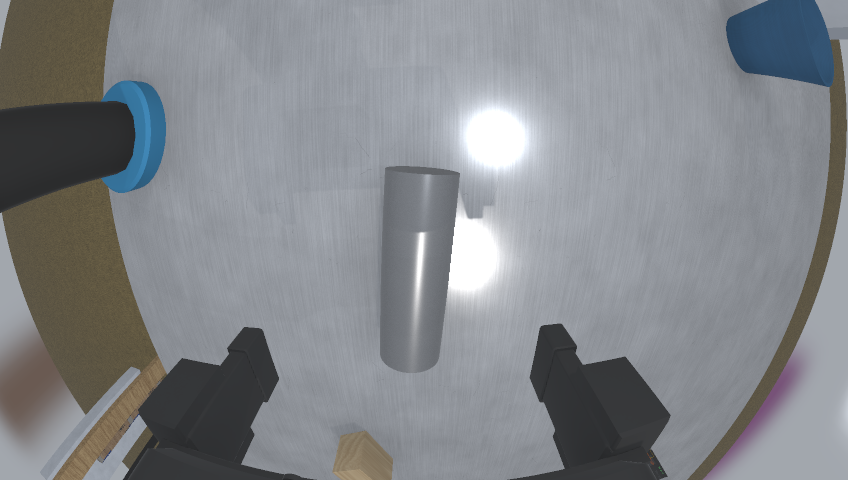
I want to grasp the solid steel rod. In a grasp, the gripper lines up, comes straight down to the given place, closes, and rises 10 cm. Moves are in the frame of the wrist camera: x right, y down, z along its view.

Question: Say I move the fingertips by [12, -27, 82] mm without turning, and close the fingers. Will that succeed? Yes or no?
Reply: Yes
